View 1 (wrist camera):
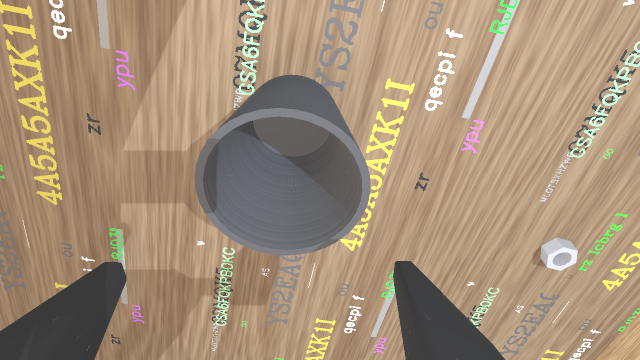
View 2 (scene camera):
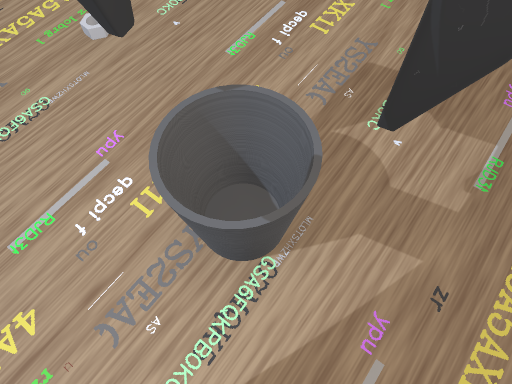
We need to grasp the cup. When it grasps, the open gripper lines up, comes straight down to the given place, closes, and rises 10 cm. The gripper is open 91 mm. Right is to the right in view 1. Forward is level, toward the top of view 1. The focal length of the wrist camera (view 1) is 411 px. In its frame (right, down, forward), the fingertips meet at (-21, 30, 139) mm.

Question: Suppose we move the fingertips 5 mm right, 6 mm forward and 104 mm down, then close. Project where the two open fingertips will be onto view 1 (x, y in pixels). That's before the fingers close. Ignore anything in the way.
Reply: (208, 124) and (376, 123)

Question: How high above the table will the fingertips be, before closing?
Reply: 14 mm

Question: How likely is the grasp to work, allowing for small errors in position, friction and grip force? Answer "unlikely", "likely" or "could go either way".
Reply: likely

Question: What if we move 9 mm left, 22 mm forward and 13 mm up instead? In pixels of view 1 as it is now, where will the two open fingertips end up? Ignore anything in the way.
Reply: (54, 249) and (377, 247)

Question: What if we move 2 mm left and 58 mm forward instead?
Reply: (60, 108) and (408, 106)

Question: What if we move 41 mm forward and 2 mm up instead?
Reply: (85, 168) and (410, 166)

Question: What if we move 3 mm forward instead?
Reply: (121, 263) and (394, 262)

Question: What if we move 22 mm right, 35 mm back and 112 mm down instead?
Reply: (248, 179) and (397, 179)

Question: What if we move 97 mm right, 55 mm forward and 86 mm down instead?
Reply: (391, 41) and (597, 39)

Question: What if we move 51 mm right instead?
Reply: (274, 270) and (545, 269)
